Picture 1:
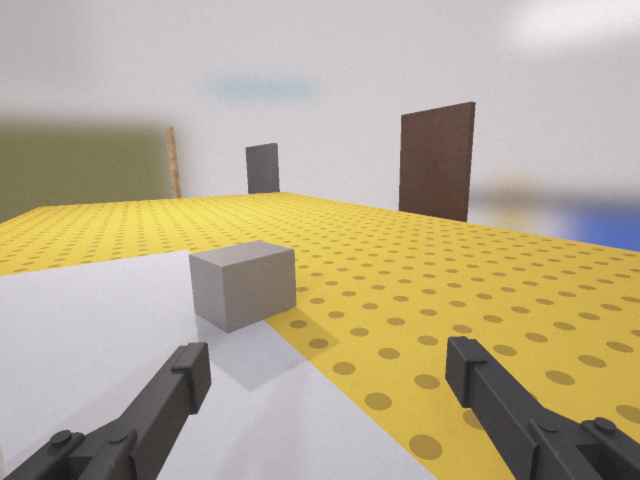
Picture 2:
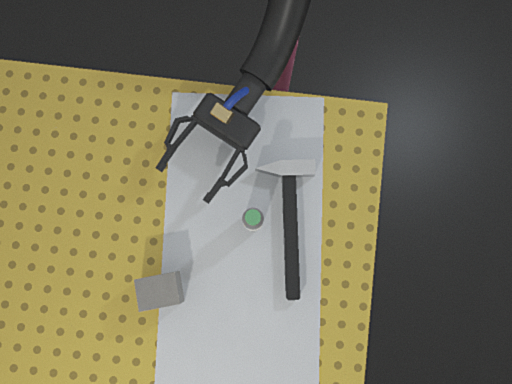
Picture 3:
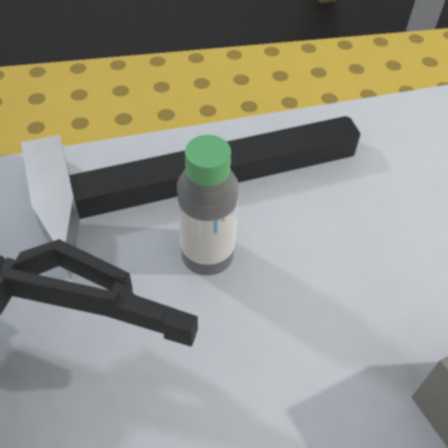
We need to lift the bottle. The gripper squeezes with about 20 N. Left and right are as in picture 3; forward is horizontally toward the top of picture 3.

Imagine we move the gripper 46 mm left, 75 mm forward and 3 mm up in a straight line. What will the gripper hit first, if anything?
Nothing
